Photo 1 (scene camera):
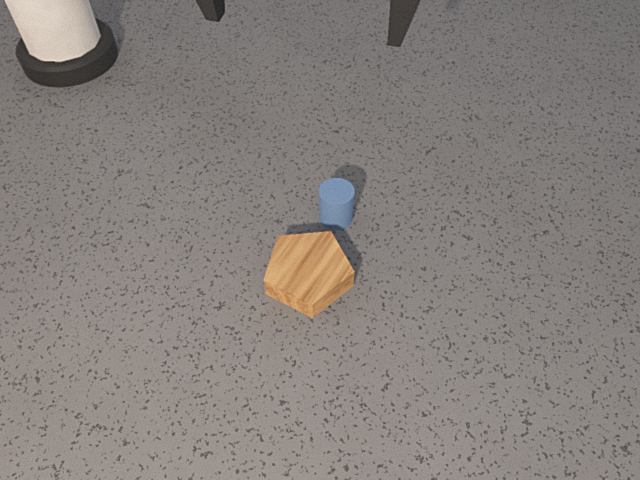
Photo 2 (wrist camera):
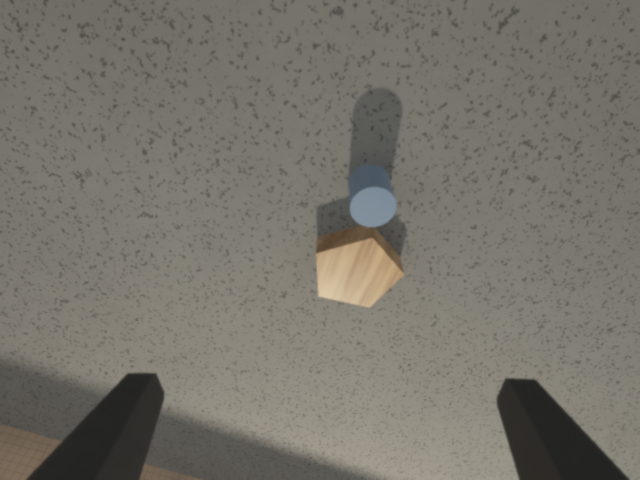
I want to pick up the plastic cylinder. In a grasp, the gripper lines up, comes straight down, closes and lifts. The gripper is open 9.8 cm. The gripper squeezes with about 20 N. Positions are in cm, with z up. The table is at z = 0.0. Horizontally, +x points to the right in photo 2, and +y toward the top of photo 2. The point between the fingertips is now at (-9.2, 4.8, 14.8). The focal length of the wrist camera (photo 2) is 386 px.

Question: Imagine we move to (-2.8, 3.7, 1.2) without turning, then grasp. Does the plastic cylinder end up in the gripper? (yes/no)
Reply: no
